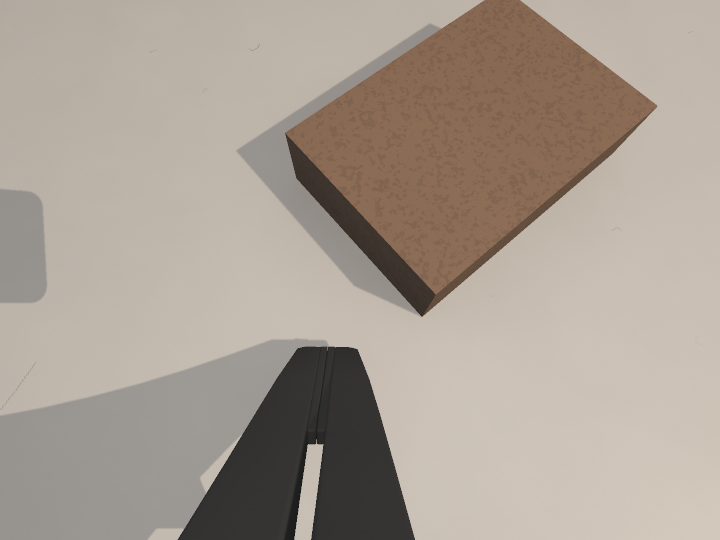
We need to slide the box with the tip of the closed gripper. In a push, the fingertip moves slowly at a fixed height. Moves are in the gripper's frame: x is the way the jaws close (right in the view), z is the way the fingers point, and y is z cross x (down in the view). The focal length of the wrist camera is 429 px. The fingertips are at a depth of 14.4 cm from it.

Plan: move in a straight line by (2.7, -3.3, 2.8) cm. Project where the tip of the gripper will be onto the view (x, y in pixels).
(405, 235)

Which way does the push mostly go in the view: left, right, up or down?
up

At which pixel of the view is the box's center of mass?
(464, 144)

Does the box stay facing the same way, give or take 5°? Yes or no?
Yes

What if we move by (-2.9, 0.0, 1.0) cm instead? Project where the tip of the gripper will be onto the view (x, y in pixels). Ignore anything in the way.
(248, 335)

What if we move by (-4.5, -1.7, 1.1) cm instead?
(197, 289)

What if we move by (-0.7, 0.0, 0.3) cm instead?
(307, 346)
